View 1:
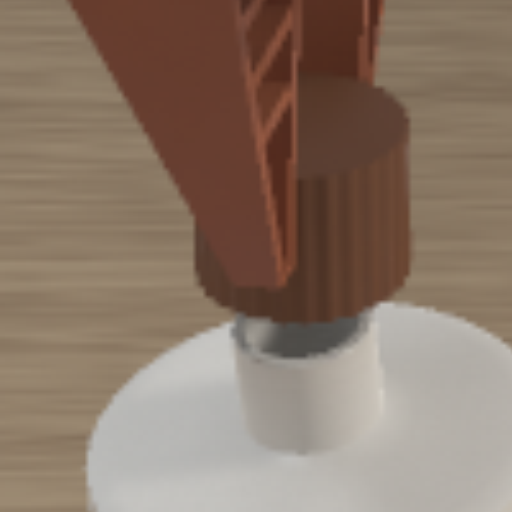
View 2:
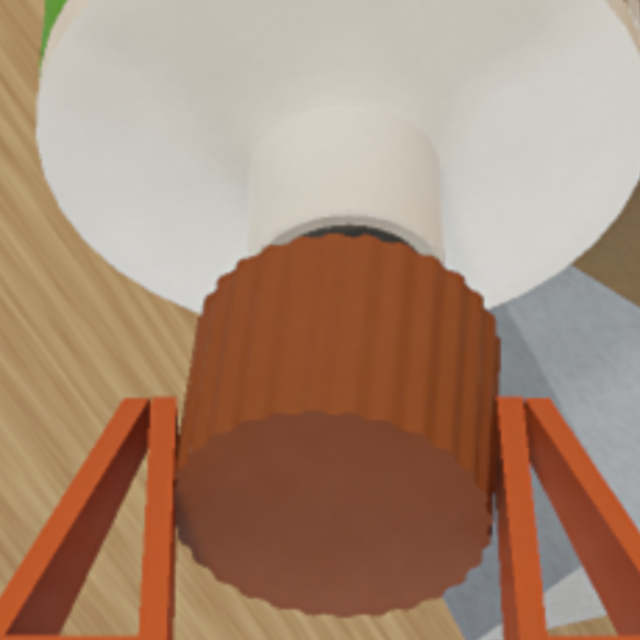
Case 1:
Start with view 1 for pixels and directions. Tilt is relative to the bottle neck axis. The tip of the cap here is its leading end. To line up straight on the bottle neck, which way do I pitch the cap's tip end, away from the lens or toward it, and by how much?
Away from the lens, 4°
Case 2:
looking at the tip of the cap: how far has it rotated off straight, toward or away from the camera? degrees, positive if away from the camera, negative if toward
-4°
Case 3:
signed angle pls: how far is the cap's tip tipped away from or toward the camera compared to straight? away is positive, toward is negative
-4°
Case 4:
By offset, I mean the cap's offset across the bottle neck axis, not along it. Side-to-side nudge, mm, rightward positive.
-0.7 mm
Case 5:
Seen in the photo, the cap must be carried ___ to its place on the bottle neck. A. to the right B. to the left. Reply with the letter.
B
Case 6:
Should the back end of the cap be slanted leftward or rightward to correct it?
It should be slanted leftward.
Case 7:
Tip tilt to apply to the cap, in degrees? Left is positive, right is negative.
-5°
